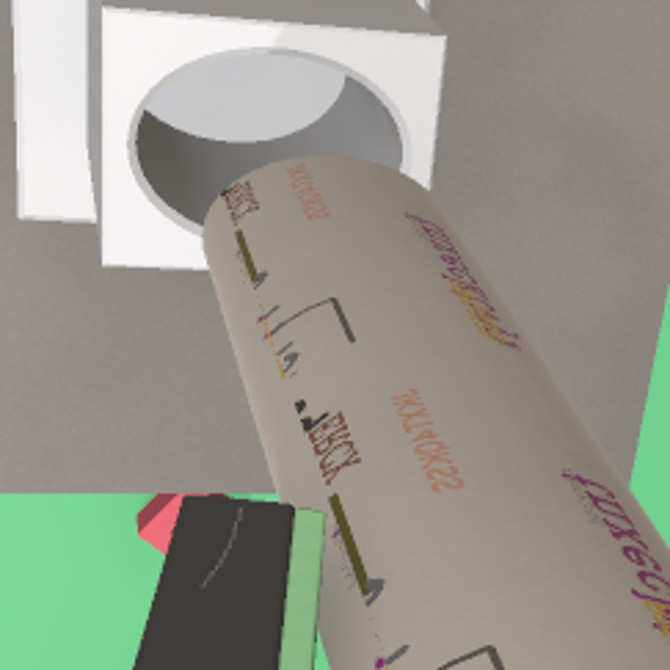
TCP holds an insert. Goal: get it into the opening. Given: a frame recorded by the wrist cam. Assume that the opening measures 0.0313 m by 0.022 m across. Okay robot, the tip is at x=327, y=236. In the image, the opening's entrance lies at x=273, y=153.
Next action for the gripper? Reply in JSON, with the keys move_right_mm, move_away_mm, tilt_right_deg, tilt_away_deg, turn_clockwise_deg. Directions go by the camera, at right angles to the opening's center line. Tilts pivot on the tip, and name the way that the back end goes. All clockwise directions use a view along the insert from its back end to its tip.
{"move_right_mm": -1.8, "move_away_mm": -8.0, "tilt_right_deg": 0, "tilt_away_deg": -1, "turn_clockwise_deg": 0}
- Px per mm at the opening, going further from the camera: 8.6
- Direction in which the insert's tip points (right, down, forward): [-0.27, -0.55, 0.79]
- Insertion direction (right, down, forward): [-0.26, -0.55, 0.80]
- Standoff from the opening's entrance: 10 mm
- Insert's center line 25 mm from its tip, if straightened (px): x=366, y=321
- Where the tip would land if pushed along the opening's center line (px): x=314, y=208
